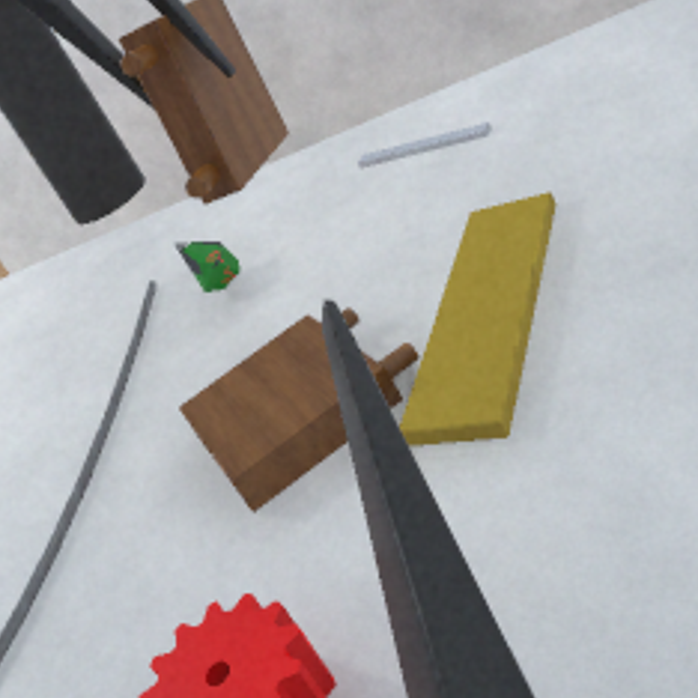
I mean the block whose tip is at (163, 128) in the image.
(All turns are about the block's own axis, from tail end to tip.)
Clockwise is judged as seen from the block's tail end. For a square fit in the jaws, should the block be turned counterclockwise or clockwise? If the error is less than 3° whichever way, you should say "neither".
clockwise
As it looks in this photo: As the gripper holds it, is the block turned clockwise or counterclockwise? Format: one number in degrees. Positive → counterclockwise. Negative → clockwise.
-20
